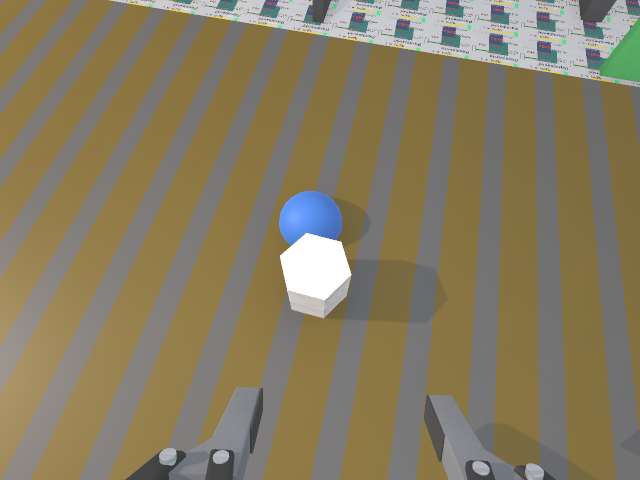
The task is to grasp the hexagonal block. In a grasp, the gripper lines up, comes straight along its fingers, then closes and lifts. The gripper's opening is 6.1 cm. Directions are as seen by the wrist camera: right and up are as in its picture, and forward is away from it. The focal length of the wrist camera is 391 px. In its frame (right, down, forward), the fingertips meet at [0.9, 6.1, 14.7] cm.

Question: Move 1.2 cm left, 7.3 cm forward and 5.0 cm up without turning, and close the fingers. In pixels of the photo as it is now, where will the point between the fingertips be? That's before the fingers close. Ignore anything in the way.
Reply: [314, 261]

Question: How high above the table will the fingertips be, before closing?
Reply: 2.3 cm

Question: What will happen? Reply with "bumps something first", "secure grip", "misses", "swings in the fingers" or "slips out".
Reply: secure grip

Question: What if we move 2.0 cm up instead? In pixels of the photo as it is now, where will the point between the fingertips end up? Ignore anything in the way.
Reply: [343, 350]

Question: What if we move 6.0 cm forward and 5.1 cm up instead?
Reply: [336, 259]

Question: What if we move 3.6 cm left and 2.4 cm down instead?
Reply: [248, 466]

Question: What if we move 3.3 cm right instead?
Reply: [432, 403]

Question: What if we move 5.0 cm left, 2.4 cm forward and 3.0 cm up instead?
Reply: [225, 312]

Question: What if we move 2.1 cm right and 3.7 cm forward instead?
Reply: [383, 370]

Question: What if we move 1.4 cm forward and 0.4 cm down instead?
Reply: [341, 397]

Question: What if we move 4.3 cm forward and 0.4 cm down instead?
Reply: [338, 375]
